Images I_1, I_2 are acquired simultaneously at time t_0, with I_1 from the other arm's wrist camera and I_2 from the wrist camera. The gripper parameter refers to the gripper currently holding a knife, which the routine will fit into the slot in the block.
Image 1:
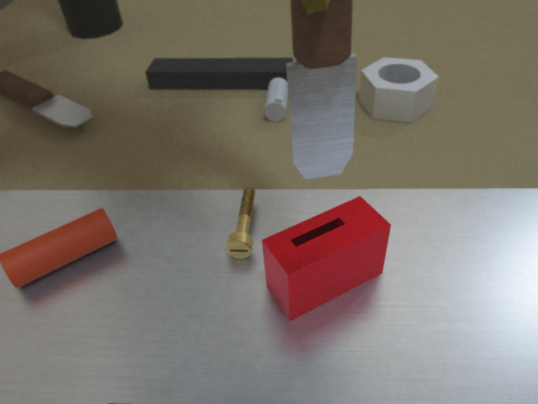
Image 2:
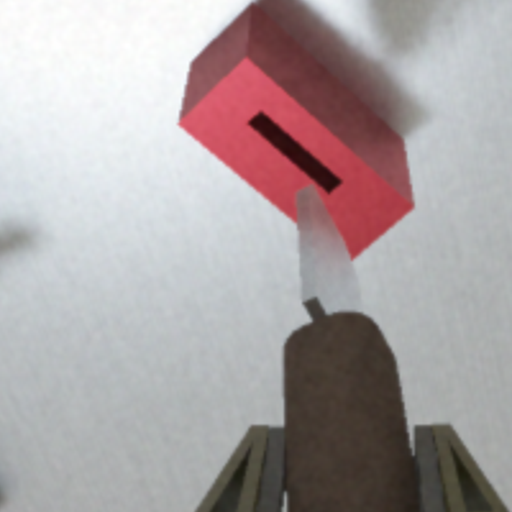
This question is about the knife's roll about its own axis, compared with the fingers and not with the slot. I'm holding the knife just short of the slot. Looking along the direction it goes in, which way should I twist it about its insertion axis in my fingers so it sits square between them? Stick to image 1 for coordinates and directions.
Clockwise
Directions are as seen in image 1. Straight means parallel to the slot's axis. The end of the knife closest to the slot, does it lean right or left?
It leans right.
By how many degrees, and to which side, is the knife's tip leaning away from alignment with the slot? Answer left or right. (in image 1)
1.7 degrees, right
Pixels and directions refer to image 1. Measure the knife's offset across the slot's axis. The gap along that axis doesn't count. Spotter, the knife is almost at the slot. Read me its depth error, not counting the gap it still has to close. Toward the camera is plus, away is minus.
-5 mm
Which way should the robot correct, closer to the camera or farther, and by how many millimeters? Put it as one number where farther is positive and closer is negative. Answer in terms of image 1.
-5 mm
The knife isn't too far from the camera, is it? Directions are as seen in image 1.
Yes, it is.
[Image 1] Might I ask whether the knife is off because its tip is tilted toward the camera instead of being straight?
Yes
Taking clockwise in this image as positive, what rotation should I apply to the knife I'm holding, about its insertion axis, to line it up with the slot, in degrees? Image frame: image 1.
-20.2°
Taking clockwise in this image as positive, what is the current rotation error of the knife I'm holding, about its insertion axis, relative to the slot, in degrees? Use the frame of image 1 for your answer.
+20.2°
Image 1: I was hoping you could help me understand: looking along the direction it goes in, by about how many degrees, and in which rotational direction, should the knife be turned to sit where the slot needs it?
20.2° counterclockwise
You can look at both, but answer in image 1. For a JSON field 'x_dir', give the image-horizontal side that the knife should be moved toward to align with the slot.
left
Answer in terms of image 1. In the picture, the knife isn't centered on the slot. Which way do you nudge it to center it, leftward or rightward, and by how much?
Leftward, 1 mm
